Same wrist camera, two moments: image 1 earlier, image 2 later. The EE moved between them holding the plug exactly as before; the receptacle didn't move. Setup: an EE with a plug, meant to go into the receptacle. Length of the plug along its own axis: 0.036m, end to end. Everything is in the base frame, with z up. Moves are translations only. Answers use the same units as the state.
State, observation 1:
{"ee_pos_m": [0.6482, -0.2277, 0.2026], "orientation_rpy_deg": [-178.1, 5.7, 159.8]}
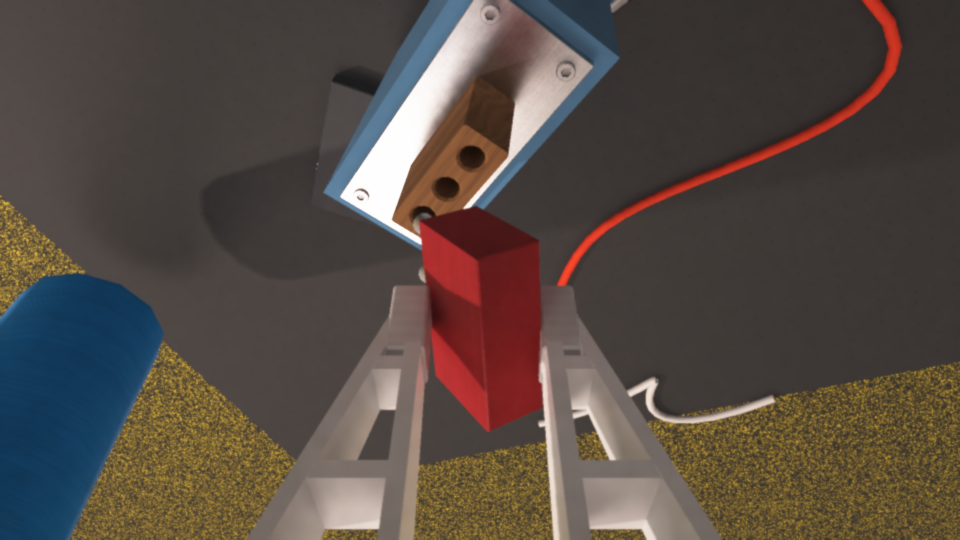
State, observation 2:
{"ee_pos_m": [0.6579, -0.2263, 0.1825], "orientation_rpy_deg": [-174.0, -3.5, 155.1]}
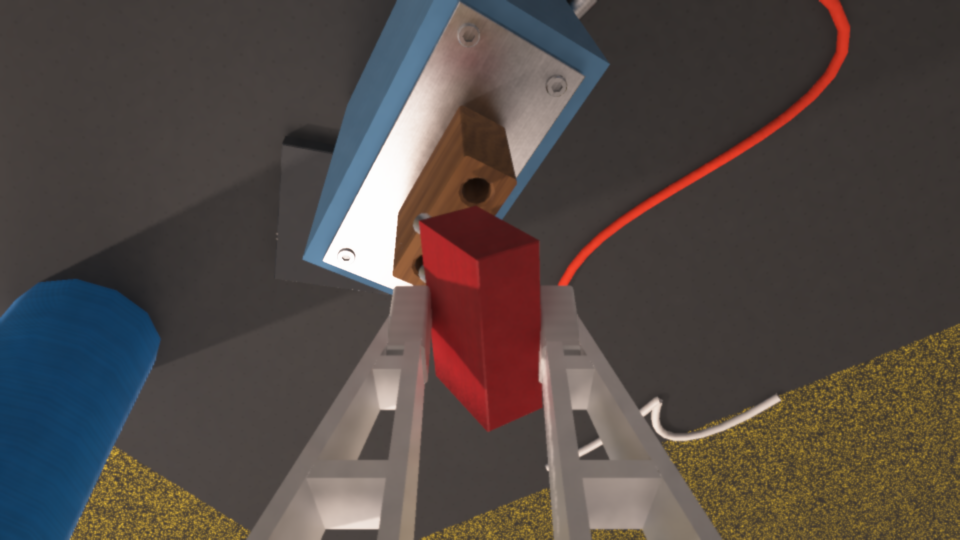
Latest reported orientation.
[-174.0, -3.5, 155.1]
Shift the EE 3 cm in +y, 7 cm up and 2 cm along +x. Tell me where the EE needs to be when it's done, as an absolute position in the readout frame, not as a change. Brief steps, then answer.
Now at [0.6579, -0.2263, 0.1825]
Move by [0.0200, 0.0300, 0.0700]
x: 0.6579 + 0.0200 = 0.6779
y: -0.2263 + 0.0300 = -0.1963
z: 0.1825 + 0.0700 = 0.2525
=> [0.6779, -0.1963, 0.2525]
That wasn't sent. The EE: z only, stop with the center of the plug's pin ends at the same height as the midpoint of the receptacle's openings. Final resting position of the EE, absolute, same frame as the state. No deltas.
[0.6579, -0.2263, 0.1723]
